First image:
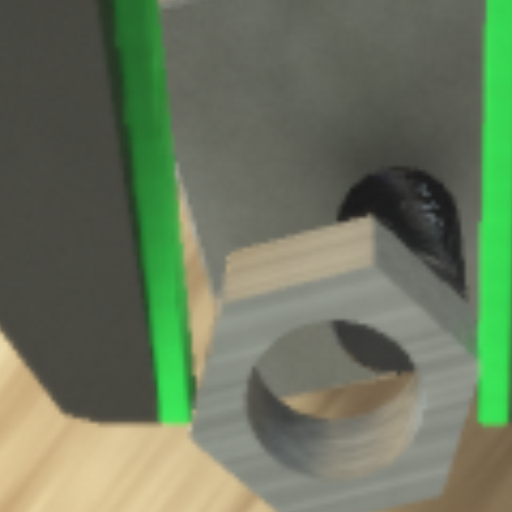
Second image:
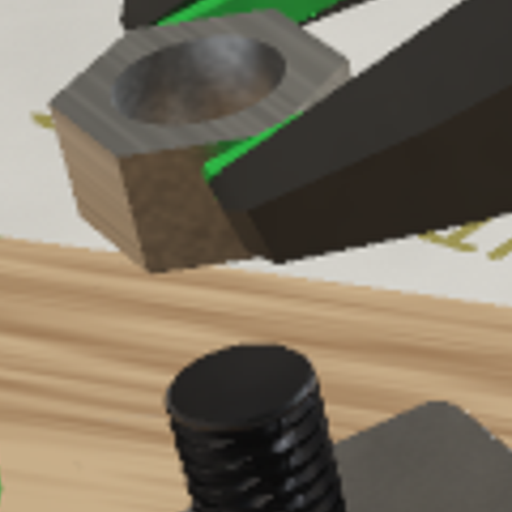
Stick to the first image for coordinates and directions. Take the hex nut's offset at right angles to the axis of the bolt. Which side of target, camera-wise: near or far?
Near.
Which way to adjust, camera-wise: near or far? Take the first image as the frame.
Far.
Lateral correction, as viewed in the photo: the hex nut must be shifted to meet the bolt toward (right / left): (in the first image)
Right
